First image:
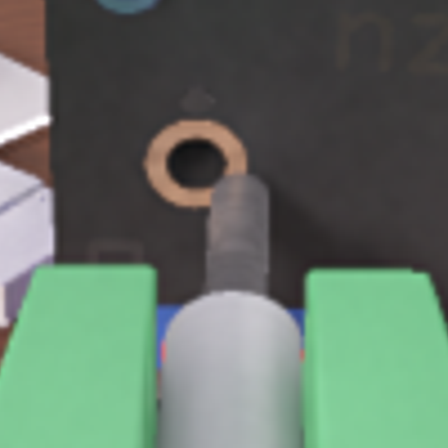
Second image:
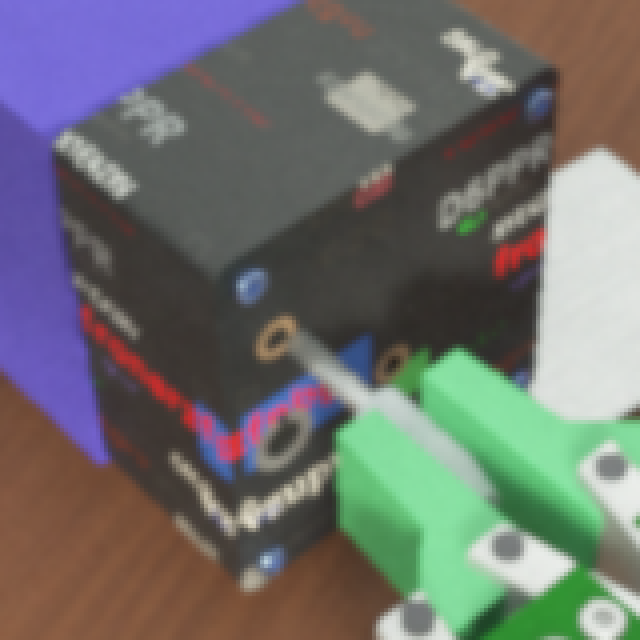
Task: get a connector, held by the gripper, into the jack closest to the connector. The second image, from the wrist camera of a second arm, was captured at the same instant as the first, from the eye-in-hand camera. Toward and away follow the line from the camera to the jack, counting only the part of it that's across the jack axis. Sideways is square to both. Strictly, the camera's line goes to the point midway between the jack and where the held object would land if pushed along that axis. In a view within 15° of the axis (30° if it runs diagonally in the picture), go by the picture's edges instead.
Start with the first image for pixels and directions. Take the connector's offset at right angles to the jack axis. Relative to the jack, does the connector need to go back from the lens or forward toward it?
Forward toward the lens, 2 mm.
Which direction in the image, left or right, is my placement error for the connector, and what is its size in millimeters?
Right, 3 mm
